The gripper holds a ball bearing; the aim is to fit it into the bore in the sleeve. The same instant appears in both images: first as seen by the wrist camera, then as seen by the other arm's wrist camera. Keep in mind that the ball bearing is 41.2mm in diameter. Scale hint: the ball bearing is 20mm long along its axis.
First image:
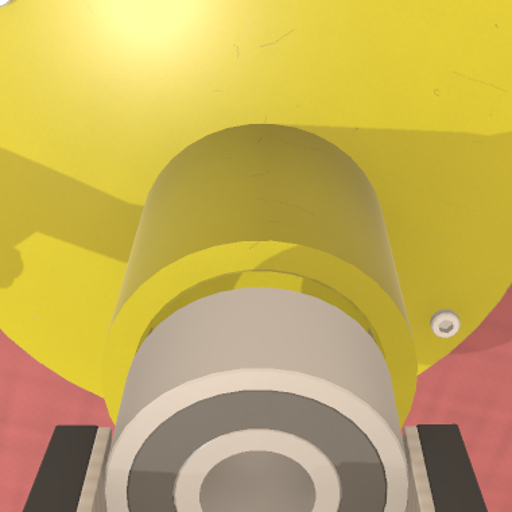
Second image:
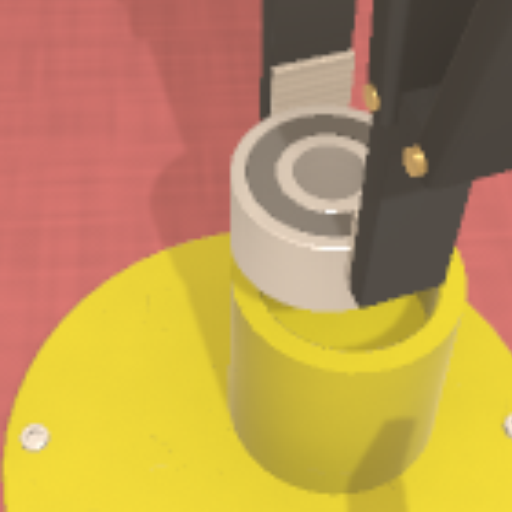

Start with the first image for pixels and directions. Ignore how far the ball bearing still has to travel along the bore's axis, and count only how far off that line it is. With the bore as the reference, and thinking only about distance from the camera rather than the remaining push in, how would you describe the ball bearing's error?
Closer to the camera than the target
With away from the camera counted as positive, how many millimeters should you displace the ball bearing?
8 mm
